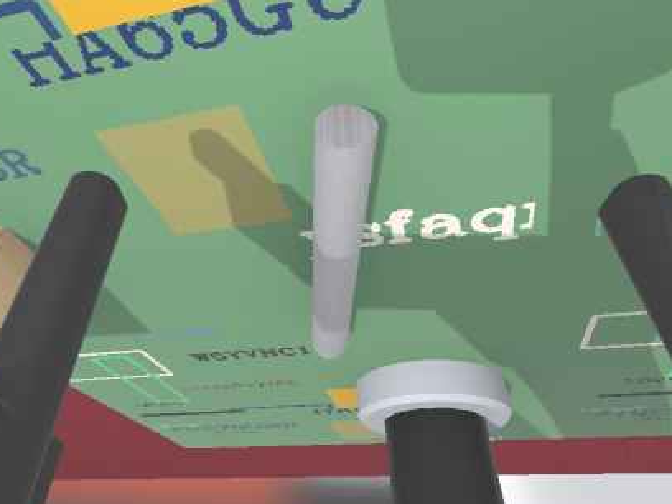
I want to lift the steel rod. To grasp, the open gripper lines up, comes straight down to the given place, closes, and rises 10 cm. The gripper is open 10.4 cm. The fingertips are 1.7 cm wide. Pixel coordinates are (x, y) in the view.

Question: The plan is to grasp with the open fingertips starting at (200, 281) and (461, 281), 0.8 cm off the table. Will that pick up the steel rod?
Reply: Yes.
